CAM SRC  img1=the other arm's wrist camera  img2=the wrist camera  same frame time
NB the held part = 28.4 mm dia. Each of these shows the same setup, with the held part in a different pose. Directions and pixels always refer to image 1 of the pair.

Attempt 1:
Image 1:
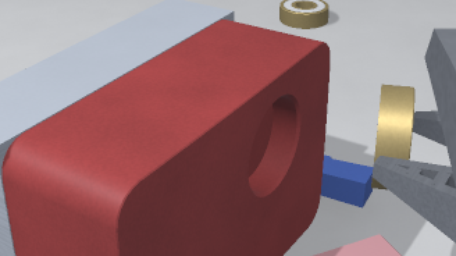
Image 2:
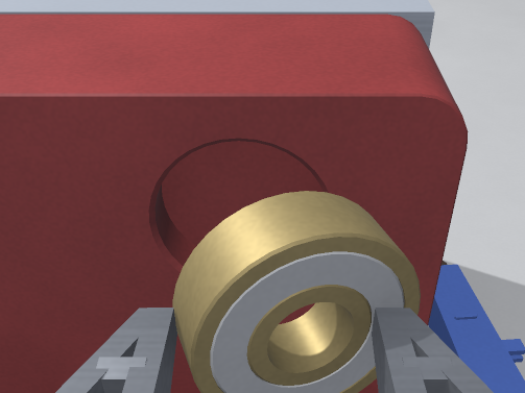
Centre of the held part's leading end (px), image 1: (376, 136)
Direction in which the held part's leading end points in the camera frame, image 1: [-0.95, -0.07, 0.30]

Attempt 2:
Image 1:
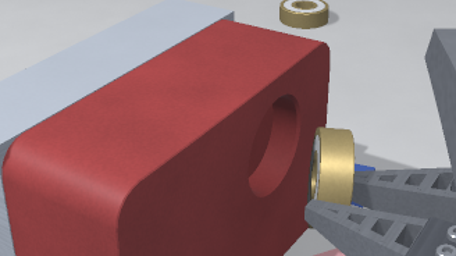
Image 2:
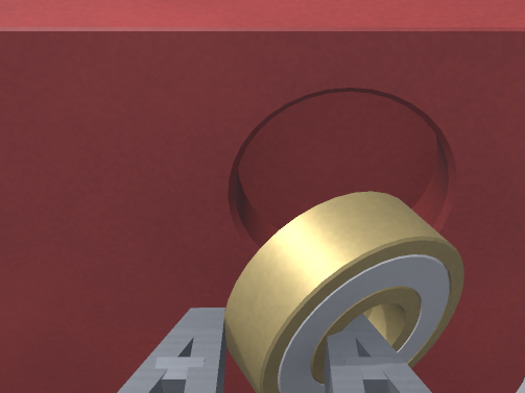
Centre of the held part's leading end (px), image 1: (313, 178)
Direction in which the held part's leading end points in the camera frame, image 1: [-0.99, -0.08, 0.11]

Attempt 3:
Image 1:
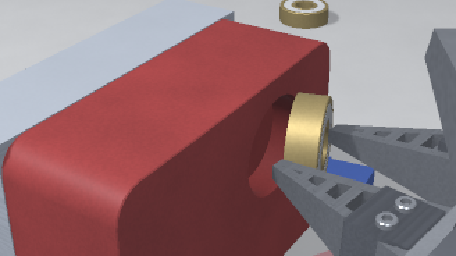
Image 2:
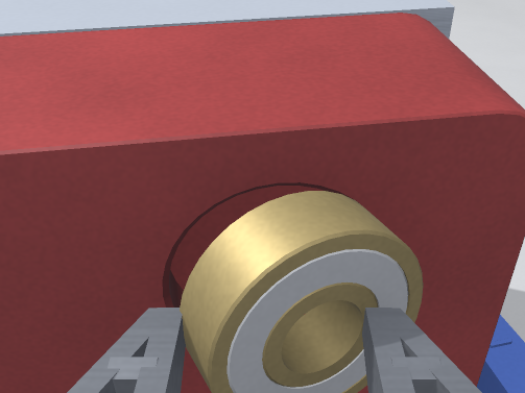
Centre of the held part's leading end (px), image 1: (293, 142)
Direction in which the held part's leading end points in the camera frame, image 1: [-0.93, -0.09, 0.34]

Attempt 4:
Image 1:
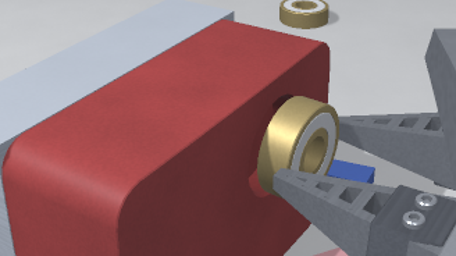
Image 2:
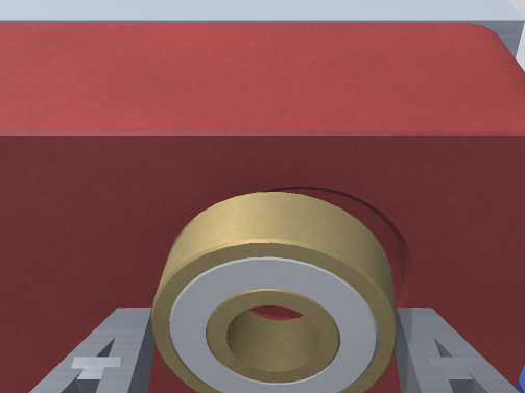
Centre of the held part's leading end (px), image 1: (286, 144)
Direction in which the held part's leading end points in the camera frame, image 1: [-0.75, -0.23, 0.62]

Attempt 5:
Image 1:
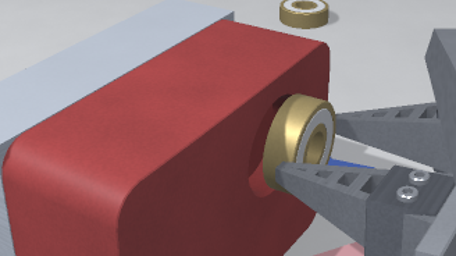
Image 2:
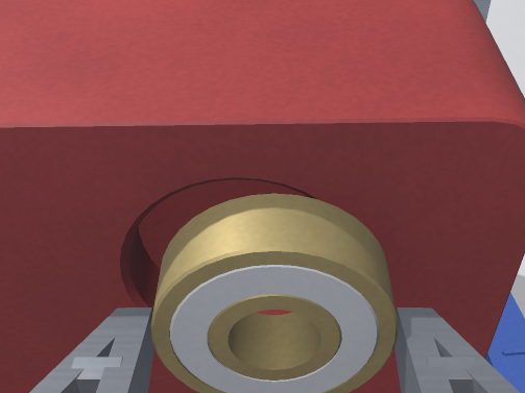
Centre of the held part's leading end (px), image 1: (287, 141)
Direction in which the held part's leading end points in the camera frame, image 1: [-0.80, -0.19, 0.57]

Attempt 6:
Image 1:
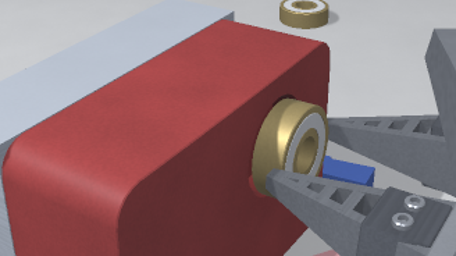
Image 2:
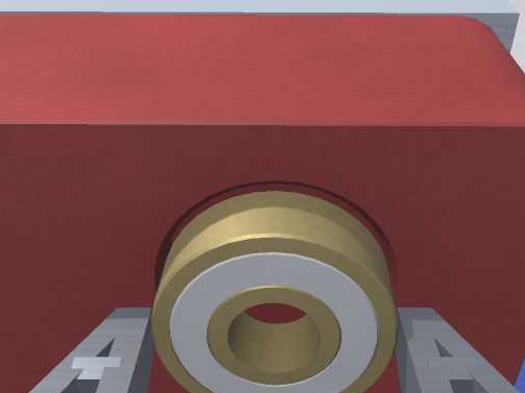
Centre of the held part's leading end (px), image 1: (278, 146)
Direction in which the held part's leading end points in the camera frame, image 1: [-0.78, -0.18, 0.60]
